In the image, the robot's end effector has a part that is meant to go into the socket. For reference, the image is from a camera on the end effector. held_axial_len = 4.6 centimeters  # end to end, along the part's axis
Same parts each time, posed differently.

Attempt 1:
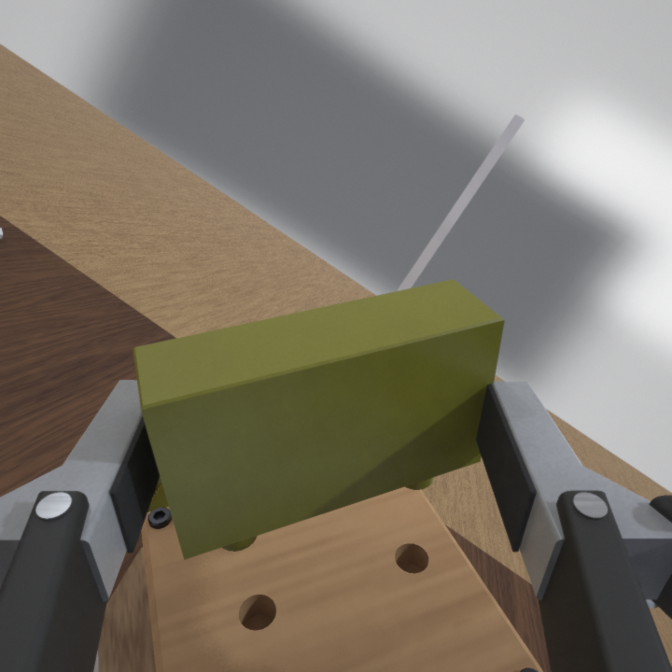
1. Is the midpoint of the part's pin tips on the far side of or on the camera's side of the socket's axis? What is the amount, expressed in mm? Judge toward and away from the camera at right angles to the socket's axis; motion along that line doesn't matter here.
camera's side, 0.9 mm
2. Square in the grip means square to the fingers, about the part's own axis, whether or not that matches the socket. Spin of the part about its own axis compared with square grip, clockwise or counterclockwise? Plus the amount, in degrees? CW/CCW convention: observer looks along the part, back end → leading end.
counterclockwise, 20°
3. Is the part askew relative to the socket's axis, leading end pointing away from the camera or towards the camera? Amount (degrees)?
away, 1°
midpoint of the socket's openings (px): [338, 583]
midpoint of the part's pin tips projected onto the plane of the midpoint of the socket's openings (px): [329, 586]
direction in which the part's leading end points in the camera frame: [0.02, 0.84, 0.55]
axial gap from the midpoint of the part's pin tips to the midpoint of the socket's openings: 30.5 mm

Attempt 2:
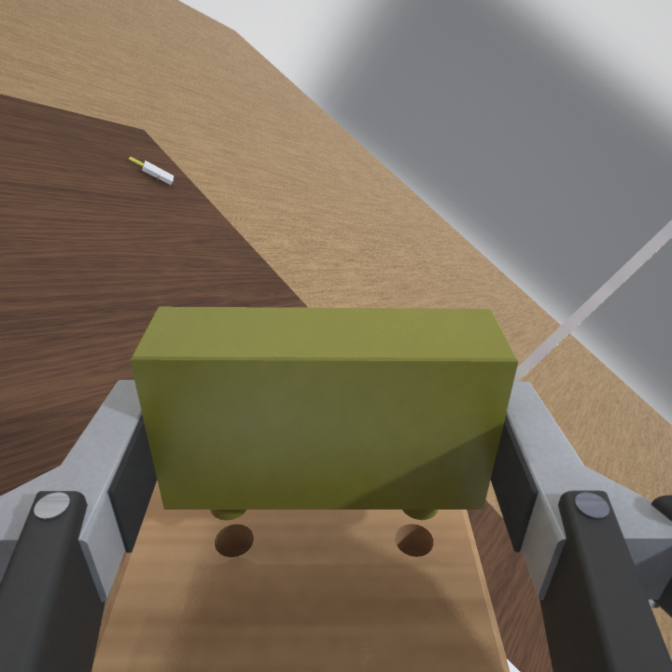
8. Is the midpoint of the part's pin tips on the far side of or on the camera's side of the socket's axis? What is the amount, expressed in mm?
0.0 mm
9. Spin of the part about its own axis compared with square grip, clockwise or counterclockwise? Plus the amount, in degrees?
0°
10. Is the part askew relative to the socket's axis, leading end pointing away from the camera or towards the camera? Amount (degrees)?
0°
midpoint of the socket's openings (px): [324, 540]
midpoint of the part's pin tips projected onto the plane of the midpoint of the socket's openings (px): [324, 540]
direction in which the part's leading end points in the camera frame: [-0.01, 0.84, 0.54]
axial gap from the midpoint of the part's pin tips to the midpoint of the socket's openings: 11.7 mm
